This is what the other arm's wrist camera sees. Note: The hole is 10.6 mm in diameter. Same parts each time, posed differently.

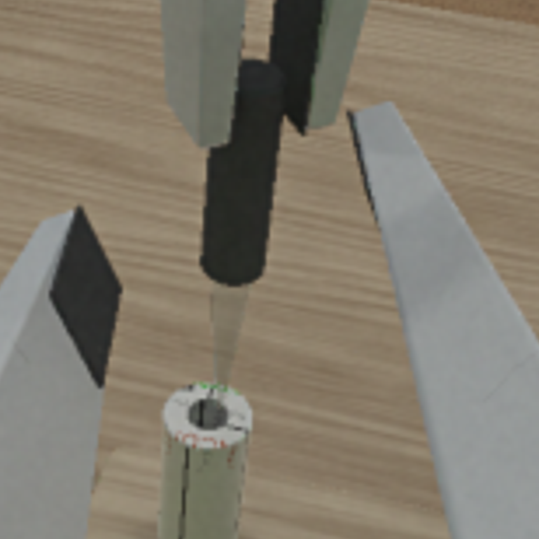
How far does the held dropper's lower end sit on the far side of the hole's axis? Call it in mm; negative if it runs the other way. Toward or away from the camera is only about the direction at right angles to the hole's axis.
-4.6
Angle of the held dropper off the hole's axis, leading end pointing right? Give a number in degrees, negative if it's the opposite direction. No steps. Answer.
0
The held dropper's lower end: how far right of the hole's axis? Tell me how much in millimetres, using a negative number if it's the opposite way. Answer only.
2.5
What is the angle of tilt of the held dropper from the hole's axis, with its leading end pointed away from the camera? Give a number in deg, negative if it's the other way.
0
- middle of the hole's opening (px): (208, 414)

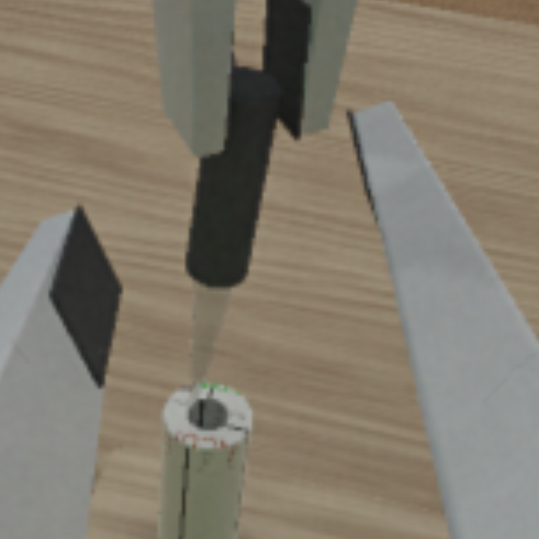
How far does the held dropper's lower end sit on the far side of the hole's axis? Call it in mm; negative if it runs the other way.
-2.0
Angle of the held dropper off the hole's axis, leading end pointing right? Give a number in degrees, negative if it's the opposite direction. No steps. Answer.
-4
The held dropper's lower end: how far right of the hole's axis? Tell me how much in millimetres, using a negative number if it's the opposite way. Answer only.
-3.8
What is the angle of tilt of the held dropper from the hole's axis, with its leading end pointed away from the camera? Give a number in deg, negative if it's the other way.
-1
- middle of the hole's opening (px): (208, 414)

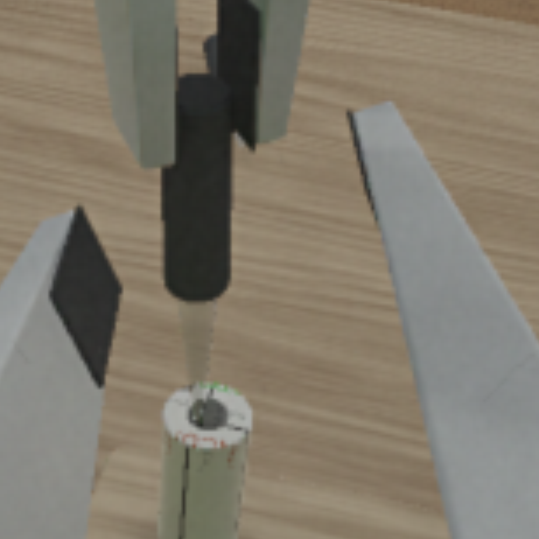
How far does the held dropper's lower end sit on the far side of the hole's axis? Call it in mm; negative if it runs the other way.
-8.7
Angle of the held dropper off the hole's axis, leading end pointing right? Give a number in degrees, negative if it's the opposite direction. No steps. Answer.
3
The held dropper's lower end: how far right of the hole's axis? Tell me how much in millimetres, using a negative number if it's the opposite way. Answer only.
-2.4
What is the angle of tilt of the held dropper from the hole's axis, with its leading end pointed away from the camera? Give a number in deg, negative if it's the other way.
1
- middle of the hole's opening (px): (208, 414)

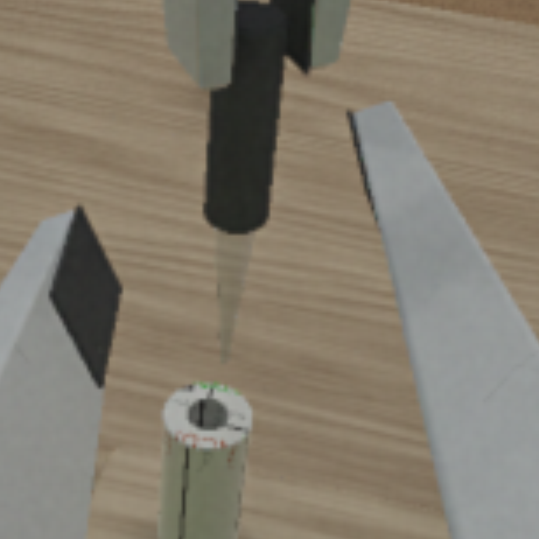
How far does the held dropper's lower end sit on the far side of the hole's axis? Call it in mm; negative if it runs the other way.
1.4
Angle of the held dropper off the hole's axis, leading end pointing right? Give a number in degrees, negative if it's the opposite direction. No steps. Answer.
1
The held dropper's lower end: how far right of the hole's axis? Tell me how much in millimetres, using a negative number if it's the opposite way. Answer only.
2.7
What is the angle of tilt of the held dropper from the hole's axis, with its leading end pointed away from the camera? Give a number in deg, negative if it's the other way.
0
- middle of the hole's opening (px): (208, 414)

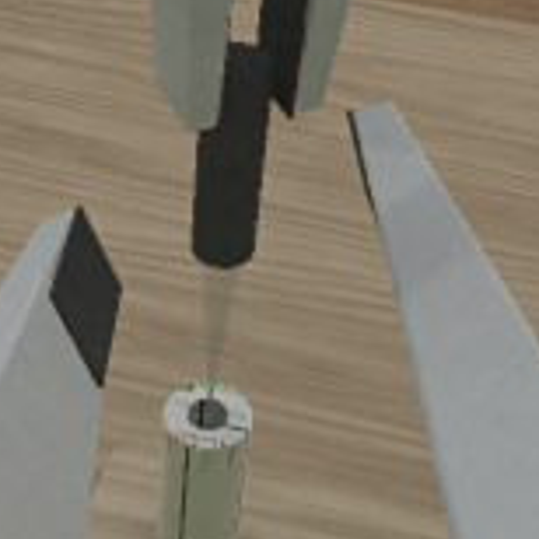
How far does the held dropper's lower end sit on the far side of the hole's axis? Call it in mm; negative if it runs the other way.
0.0
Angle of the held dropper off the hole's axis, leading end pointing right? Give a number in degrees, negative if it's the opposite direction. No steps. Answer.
0
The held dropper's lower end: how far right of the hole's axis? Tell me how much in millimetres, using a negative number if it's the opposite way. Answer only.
0.0
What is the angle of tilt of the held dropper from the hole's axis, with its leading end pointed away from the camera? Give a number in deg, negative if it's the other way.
0
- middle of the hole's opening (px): (208, 414)

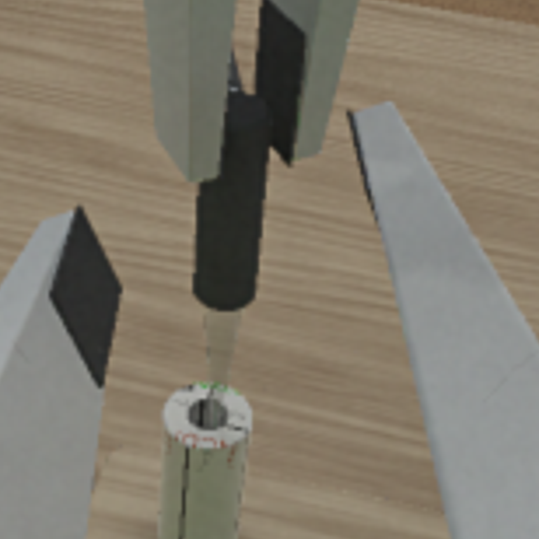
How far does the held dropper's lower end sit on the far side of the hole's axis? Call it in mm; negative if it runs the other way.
-3.6
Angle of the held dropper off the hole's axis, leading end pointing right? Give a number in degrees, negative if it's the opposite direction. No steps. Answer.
1
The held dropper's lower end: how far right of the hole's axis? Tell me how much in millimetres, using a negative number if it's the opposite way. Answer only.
2.0
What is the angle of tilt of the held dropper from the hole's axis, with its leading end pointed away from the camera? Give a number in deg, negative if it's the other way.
0
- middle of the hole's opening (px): (208, 414)

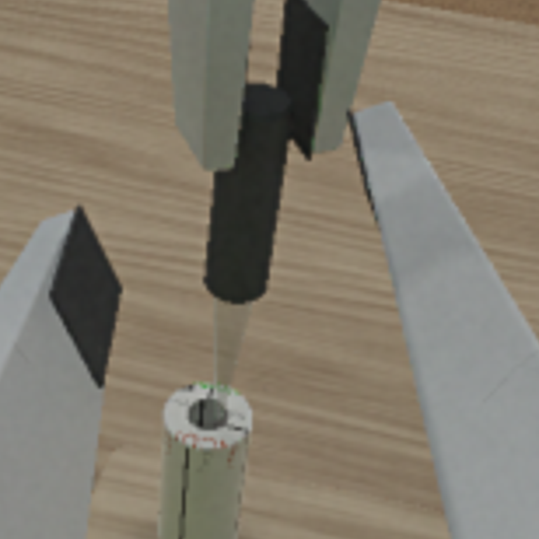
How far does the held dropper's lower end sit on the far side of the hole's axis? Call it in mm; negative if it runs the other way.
-3.8
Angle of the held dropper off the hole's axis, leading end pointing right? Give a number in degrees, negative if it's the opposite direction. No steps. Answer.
-1
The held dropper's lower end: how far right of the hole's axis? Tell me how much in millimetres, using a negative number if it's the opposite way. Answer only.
2.6
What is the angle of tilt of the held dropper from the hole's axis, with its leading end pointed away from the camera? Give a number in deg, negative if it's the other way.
0
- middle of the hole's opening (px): (208, 414)

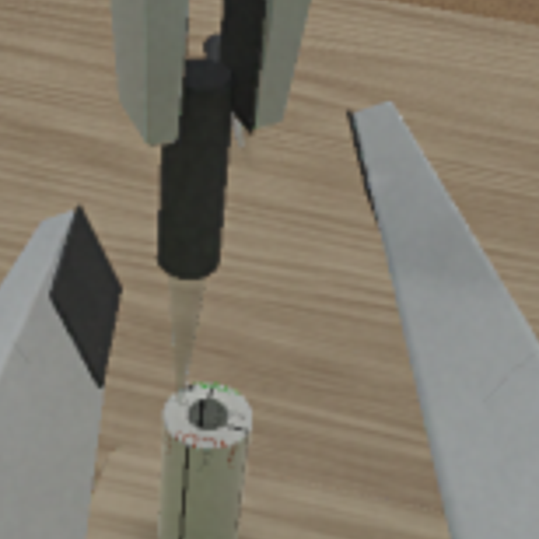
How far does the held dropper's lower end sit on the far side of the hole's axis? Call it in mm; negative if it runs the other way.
0.4
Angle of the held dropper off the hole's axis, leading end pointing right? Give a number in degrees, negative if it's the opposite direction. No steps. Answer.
0
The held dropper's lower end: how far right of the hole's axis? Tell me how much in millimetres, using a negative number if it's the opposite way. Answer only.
-7.2
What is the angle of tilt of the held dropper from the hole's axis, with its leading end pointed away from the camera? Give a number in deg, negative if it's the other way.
0
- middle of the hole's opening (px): (208, 414)
